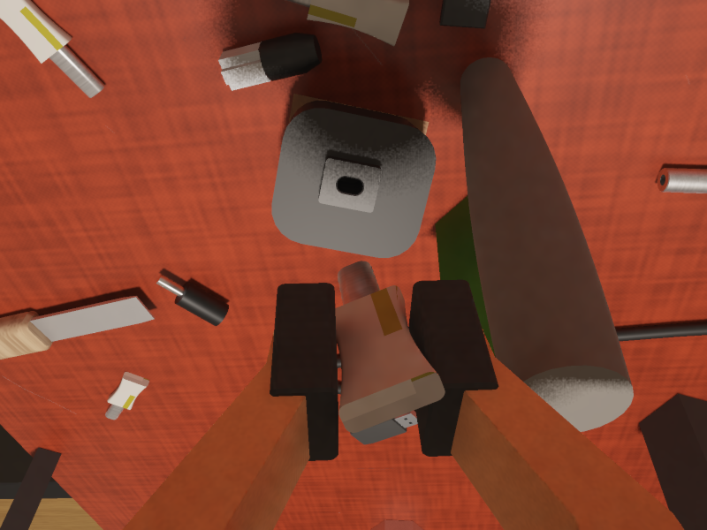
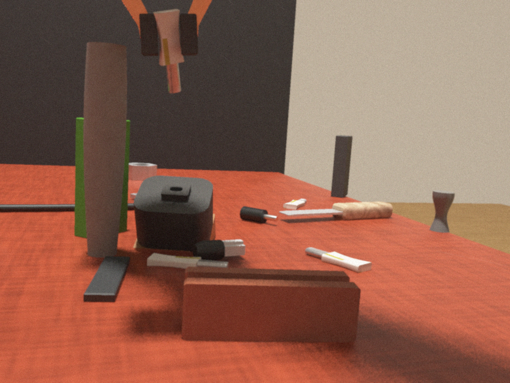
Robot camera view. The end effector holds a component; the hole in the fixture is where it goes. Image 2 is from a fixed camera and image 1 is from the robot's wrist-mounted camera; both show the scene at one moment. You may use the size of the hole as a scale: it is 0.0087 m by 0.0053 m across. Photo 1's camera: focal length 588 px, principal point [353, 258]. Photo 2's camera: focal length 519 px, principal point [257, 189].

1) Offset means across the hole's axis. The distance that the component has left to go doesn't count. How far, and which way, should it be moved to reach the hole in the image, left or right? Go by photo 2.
1.7 mm left

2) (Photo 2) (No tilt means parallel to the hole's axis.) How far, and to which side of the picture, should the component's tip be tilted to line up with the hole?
4° to the left

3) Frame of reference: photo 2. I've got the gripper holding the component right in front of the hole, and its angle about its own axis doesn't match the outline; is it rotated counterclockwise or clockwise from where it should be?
It's rotated 33° counterclockwise from where it should be.

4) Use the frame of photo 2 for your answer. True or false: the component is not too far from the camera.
False

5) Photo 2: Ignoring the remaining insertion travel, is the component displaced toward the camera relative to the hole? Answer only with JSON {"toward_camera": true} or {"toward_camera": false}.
{"toward_camera": false}

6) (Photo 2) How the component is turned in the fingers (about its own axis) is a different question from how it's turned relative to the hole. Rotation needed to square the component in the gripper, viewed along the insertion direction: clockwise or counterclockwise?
Clockwise
